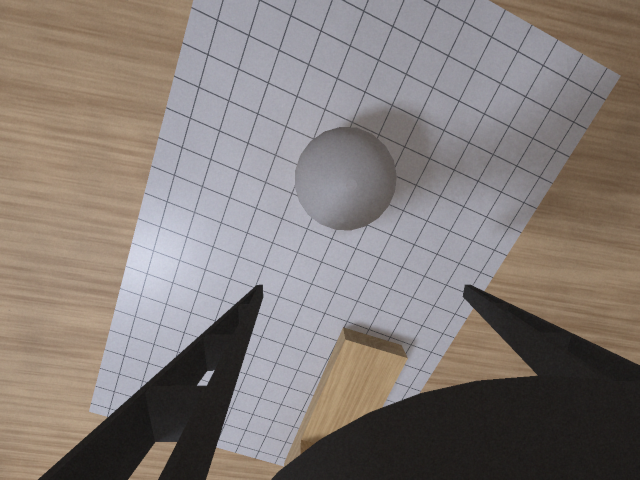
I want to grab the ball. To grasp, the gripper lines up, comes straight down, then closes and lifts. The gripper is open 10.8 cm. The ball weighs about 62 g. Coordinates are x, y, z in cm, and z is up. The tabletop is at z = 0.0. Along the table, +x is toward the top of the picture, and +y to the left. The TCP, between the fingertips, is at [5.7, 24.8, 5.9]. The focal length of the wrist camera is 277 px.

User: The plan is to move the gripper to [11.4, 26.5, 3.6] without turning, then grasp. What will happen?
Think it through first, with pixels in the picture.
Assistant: Open fingertips: [232, 178] and [425, 180]
Their height above the table: 3.6 cm
Way in: clear.
The fingers overlap it by 2.2 cm from their tips.
Width at the pads: 5.5 cm
Once gripped, the pads press on it about 10° from head-on.
Weight: about 62 g
Center of mass: [344, 180], 0.2 cm horizontally from the middle of where it's gripped
The pads can hold that.
Answer: It's held firmly, and lifts cleanly.

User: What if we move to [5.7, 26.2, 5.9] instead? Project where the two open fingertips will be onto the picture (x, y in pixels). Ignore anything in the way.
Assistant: [236, 291] and [438, 290]
